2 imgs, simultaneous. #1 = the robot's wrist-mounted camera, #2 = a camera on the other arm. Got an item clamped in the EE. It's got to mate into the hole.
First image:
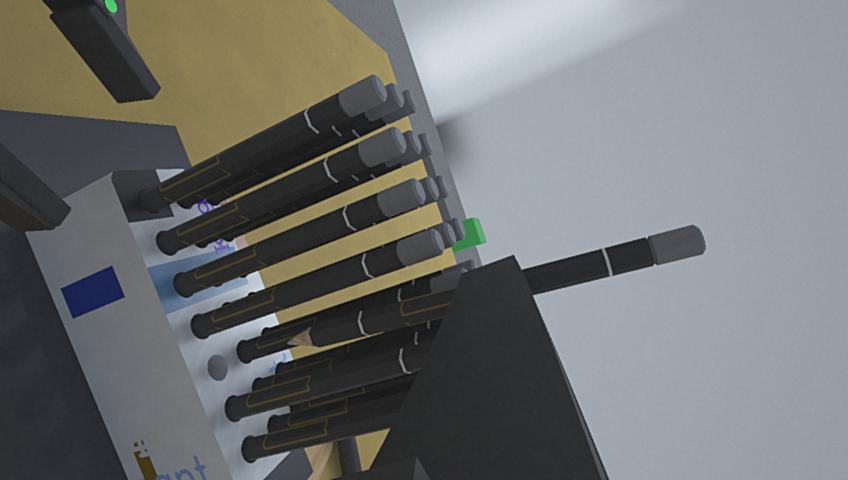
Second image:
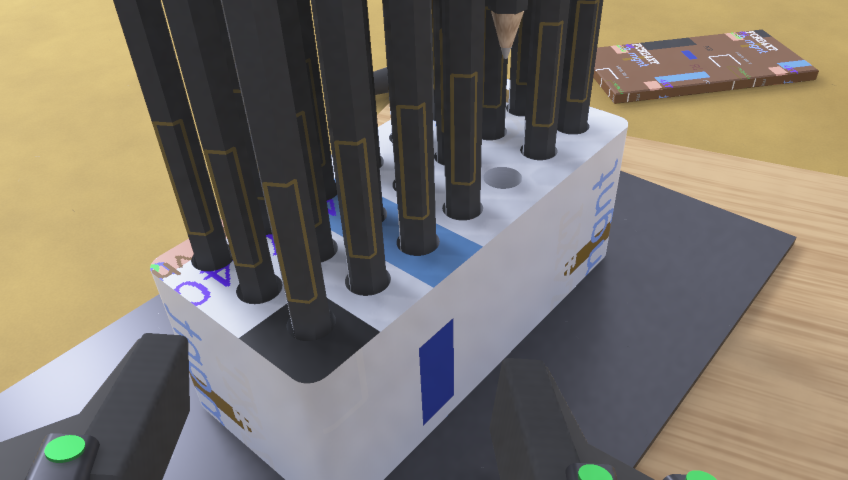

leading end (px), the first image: (288, 342)
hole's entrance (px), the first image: (217, 367)
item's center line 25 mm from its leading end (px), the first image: (346, 328)
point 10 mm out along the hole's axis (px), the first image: (236, 361)
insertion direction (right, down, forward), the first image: [-0.89, 0.32, 0.33]
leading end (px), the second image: (505, 58)
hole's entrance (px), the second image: (502, 177)
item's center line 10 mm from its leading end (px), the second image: (507, 17)
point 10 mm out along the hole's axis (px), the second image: (504, 146)
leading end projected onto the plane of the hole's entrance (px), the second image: (500, 178)
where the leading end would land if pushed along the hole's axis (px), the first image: (217, 365)
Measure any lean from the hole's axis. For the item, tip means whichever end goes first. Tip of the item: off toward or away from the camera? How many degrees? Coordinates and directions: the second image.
Toward, 4°
